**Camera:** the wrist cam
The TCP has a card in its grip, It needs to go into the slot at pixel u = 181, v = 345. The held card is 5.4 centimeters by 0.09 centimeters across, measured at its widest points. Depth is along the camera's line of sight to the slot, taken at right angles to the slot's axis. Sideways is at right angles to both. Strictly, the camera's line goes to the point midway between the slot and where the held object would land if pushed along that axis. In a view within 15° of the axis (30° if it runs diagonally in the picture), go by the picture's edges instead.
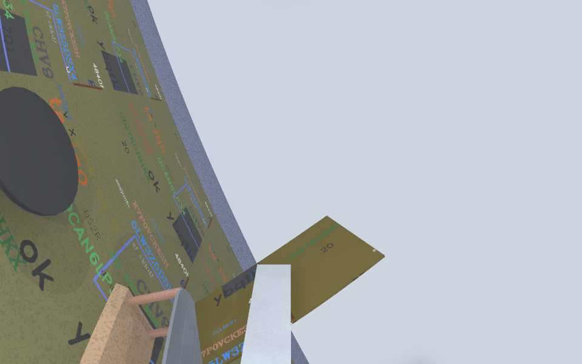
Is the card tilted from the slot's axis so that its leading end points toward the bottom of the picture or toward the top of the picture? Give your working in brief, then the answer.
Leading end at [198, 335]
50 mm back along its center line: [288, 278]
If it were straight, that would be at [303, 310]
The difference has a component of 35.3 px toward the top of the picture
At about 2.18 px/mm, that's 35.3 / 2.18 = 16.2 mm
Its tail end leans asin(16.2 / 50) = 19° that way, so its leading end points toward the bottom of the picture
Answer: down

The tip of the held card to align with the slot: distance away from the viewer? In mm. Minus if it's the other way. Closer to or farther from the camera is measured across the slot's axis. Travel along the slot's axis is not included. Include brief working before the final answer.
Leading end at [198, 335], slot at [181, 345]
Gap along the axis ≈ 8.3 mm
Pushed straight in, it lands at [182, 338]
Its miss has a component of 2.8 px away from the viewer
Scale that way ≈ 0.78 px/mm
Offset = 2.8 / 0.78 = 3.6 mm
Answer: -3.6

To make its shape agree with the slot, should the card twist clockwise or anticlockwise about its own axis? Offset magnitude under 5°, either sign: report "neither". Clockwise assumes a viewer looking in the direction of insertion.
neither

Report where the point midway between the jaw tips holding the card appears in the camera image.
[274, 281]

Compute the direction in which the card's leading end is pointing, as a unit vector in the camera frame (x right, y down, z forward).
[-0.82, 0.54, -0.17]

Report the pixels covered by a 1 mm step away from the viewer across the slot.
0.8

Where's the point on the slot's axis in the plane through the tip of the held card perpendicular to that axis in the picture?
[198, 342]

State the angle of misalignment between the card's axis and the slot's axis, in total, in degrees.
19
